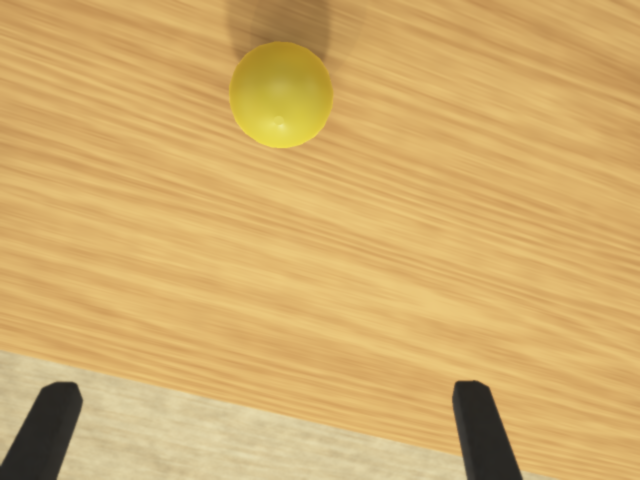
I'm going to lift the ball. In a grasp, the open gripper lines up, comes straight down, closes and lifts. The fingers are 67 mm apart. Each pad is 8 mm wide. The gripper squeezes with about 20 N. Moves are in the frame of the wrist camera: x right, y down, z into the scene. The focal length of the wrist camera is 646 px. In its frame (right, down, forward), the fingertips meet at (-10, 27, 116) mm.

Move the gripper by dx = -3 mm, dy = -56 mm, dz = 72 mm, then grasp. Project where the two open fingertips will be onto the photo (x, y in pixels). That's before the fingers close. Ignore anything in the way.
(162, 143) and (393, 142)

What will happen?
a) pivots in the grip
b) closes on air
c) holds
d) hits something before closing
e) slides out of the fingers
b

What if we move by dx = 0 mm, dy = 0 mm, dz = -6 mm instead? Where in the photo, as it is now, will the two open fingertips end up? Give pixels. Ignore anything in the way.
(67, 400) and (460, 399)

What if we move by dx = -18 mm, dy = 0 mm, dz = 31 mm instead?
(50, 360) and (345, 359)

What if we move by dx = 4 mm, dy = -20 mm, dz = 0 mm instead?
(103, 281) and (475, 280)
